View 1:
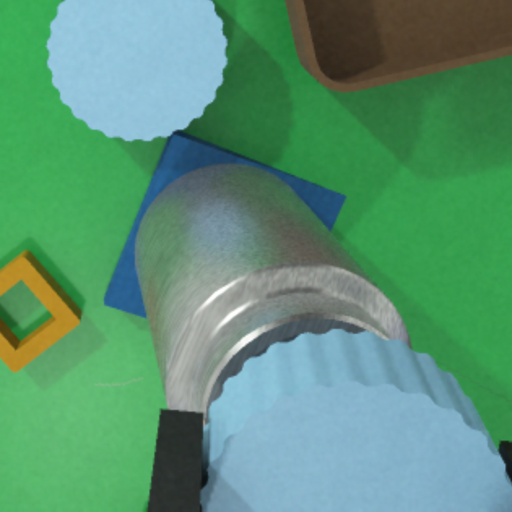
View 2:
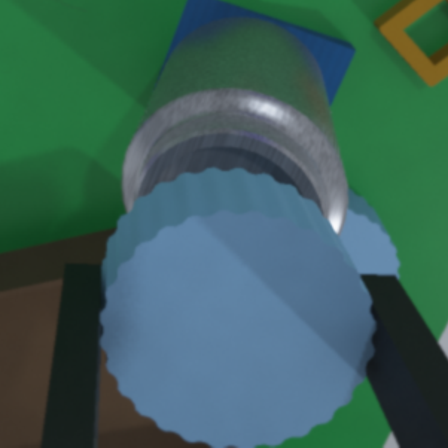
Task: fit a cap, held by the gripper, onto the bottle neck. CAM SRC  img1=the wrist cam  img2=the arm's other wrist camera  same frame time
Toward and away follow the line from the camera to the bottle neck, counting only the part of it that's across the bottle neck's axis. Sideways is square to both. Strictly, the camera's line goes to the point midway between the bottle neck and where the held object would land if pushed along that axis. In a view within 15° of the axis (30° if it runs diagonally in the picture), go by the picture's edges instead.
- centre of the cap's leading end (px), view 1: (340, 458)
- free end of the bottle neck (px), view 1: (309, 415)
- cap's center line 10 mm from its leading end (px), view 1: (347, 490)
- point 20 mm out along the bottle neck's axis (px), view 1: (338, 471)
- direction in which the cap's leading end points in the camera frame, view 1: [0.09, -0.22, 0.97]
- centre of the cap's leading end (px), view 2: (222, 279)
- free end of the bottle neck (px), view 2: (227, 219)
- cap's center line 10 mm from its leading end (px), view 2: (228, 306)
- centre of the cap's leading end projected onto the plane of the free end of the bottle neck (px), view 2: (227, 233)
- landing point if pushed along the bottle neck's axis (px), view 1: (310, 400)
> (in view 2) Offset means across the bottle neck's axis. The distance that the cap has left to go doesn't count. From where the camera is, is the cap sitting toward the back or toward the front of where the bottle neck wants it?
back
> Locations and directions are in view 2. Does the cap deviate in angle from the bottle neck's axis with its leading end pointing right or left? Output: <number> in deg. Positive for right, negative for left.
-11
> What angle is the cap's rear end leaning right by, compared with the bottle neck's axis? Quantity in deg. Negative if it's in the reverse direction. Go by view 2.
11
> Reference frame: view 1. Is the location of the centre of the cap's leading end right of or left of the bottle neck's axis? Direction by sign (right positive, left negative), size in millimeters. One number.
1.7
